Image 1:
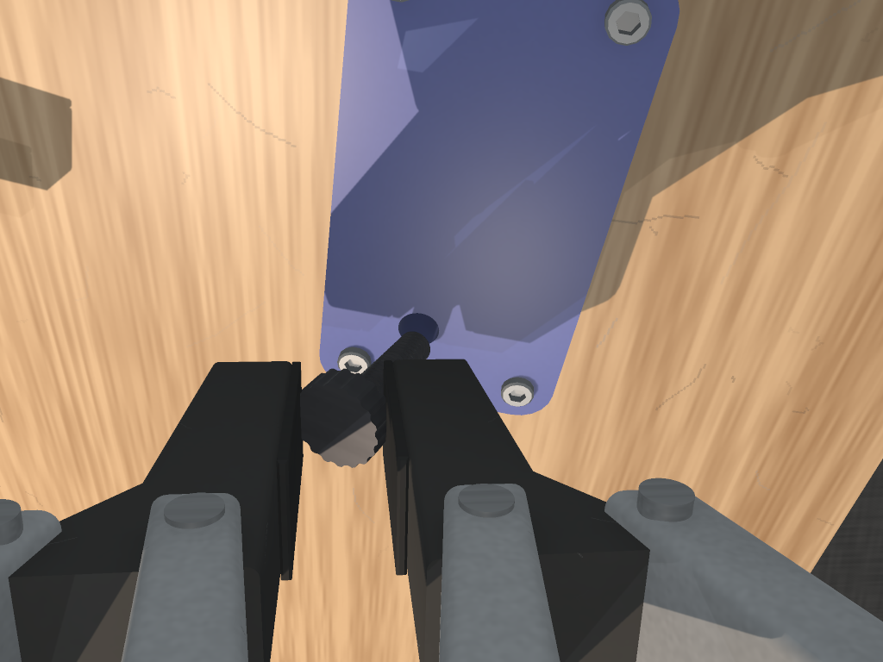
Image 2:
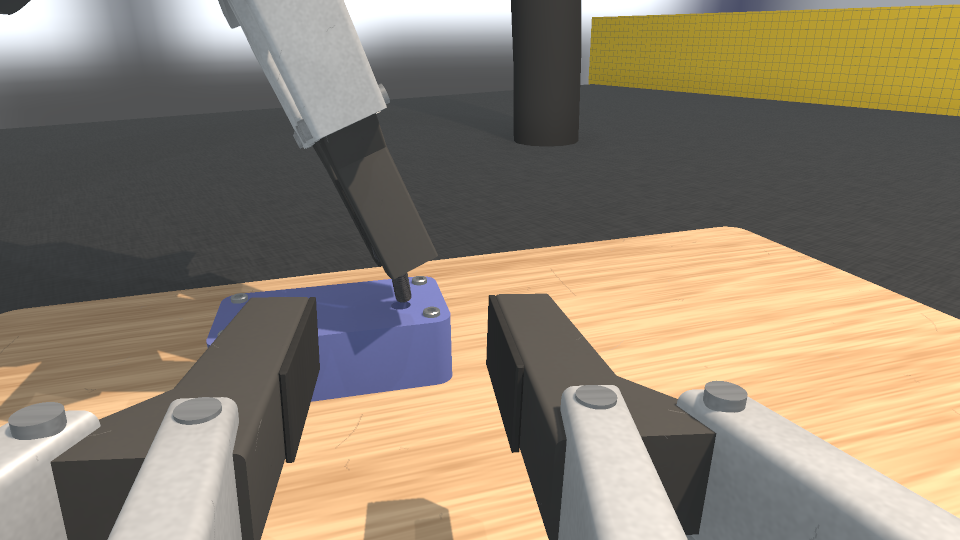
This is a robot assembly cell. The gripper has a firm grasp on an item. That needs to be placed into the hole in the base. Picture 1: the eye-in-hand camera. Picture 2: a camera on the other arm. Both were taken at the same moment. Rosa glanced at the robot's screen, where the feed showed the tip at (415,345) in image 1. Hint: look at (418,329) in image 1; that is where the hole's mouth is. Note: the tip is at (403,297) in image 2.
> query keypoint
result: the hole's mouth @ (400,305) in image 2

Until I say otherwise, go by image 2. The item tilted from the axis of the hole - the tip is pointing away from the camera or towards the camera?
Away

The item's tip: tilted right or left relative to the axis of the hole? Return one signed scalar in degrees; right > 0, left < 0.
5.4

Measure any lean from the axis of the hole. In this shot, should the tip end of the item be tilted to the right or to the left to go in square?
It should be tilted to the left.

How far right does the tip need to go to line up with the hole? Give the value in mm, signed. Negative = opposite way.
-1.0

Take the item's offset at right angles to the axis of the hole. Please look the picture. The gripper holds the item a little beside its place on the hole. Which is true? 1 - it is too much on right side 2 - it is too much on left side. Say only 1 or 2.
1

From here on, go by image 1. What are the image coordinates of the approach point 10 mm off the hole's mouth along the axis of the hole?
(409,374)

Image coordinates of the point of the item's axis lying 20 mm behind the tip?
(345,415)

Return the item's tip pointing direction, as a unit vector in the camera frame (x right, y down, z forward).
[0.41, -0.42, 0.81]

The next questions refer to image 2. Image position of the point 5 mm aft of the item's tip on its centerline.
(401,285)

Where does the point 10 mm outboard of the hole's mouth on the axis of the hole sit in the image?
(398,274)

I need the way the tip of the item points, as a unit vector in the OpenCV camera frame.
[0.06, 0.73, 0.69]

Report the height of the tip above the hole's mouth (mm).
2.6 mm

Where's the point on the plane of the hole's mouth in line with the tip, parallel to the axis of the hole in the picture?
(404,304)

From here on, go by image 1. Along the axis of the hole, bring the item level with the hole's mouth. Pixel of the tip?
(417,334)
